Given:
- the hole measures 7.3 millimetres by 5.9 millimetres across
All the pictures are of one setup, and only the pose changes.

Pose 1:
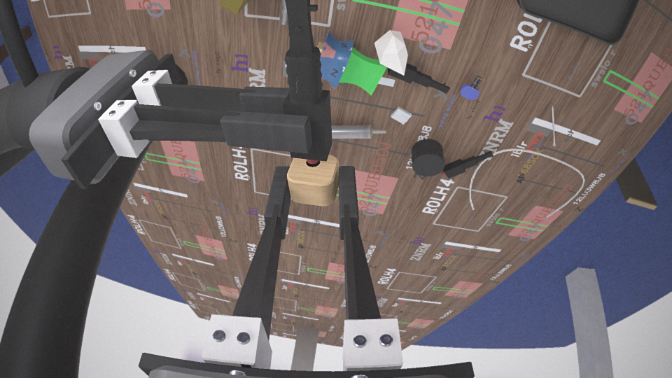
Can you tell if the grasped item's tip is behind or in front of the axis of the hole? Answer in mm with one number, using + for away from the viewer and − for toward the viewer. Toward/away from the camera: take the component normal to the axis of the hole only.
0.0
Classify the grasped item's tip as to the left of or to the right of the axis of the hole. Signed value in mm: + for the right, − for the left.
0.0
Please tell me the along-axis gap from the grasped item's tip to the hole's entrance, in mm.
1.6

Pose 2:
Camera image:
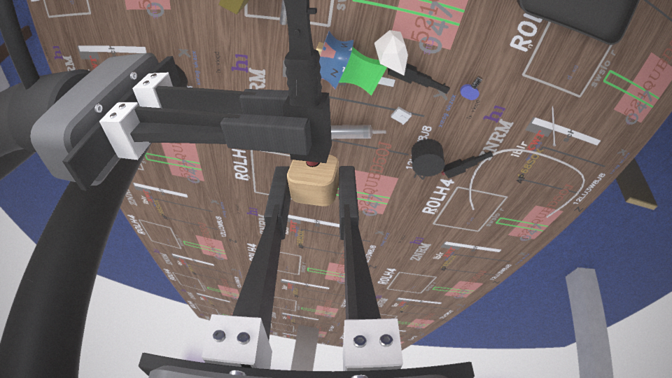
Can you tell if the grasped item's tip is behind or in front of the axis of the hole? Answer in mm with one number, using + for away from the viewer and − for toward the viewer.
0.1
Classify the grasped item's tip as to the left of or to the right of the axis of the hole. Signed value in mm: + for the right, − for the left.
-0.2
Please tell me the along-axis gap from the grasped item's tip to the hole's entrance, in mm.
0.2

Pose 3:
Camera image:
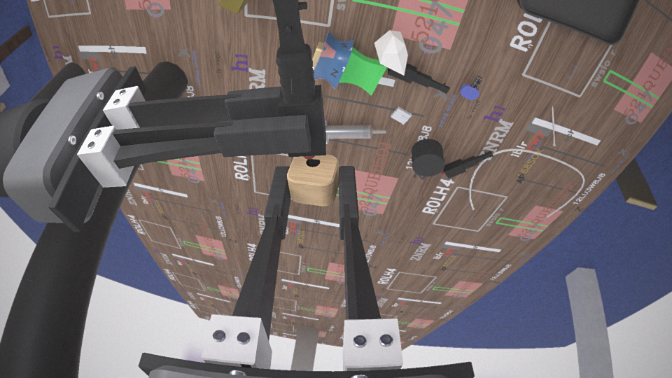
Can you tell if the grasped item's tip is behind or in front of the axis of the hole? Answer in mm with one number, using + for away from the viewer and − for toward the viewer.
0.5
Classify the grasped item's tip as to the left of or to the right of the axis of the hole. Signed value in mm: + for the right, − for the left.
-1.5
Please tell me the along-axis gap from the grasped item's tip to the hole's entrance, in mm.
4.8
